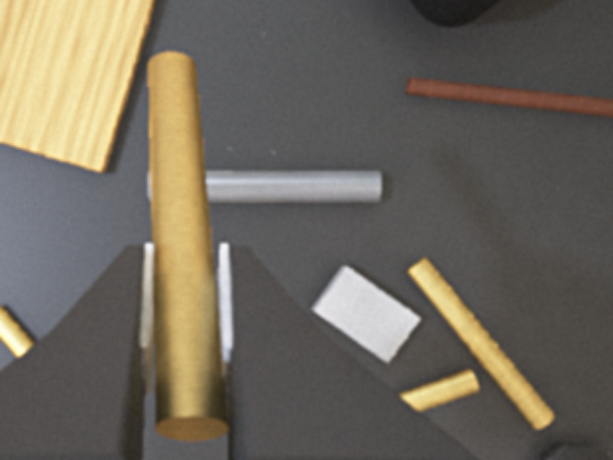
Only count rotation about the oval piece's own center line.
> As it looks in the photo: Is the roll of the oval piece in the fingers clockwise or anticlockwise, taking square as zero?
Clockwise
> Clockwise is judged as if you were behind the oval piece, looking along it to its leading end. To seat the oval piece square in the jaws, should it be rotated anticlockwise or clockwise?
Anticlockwise
